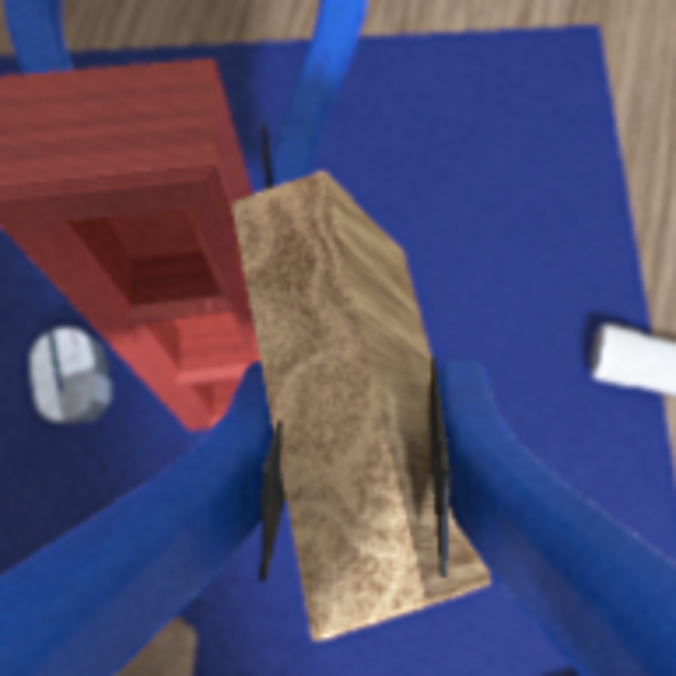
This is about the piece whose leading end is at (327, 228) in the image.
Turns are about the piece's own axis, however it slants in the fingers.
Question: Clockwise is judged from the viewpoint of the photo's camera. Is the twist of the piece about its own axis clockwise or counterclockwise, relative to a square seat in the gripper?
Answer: counterclockwise
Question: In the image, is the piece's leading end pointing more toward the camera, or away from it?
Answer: away
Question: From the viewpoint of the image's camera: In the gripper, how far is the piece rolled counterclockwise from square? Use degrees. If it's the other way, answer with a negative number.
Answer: 16
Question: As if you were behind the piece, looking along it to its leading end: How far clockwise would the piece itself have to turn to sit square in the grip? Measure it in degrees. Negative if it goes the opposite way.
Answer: 16
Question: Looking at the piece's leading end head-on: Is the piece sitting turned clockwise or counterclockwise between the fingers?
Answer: clockwise
